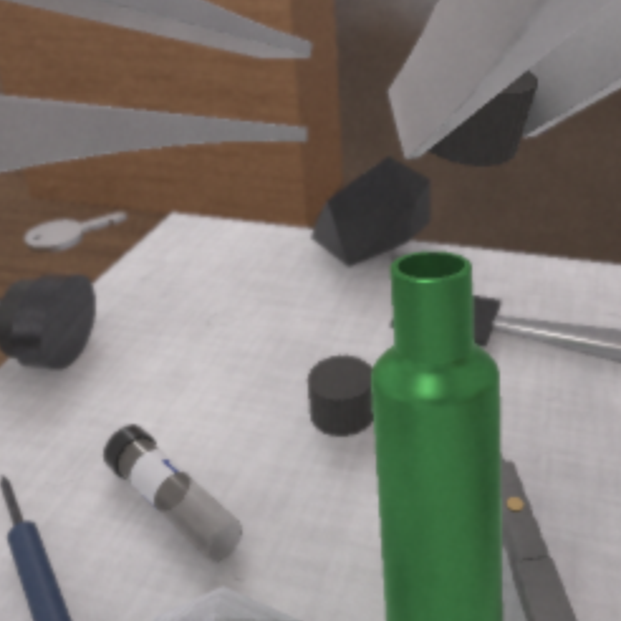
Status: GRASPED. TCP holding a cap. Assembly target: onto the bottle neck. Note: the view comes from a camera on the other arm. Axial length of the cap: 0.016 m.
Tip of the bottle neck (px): [431, 265]
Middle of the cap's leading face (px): [462, 137]
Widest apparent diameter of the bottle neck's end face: 82 px
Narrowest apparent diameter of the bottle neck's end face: 31 px
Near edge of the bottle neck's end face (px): [430, 281]
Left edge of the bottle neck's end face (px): [390, 265]
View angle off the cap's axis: 64 degrees
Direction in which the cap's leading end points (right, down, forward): [-0.17, 0.85, 0.50]
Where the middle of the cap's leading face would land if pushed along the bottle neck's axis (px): [465, 243]
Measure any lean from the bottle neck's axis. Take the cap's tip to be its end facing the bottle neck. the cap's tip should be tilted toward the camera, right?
yes
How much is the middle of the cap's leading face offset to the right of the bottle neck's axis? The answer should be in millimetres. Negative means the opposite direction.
7.3
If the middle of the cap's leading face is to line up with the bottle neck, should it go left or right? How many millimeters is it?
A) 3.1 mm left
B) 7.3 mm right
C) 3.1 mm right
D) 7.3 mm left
D
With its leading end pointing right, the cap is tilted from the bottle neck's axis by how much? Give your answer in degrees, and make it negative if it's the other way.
-14
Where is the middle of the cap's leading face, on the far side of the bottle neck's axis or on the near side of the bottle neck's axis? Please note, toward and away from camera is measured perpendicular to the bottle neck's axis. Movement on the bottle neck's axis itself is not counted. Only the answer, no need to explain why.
Far side
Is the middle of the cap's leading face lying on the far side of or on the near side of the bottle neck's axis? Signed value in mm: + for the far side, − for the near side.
12.1
